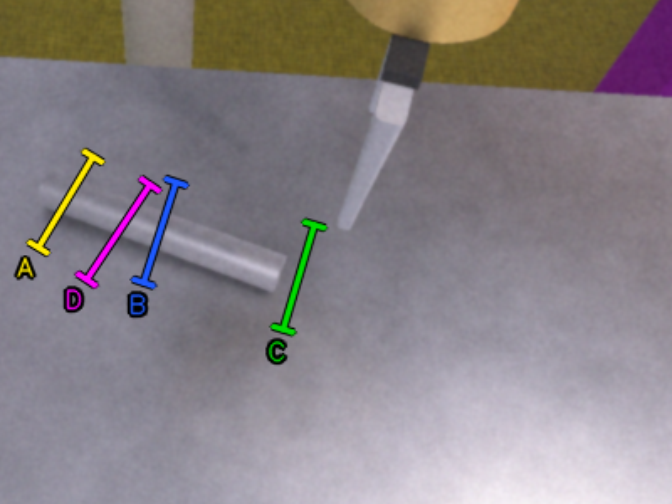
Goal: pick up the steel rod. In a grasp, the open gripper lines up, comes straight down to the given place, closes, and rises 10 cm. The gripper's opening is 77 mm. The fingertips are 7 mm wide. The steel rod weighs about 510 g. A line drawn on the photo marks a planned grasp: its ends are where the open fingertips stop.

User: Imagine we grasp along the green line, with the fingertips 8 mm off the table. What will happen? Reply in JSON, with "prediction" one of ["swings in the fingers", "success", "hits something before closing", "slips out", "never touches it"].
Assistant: {"prediction": "never touches it"}
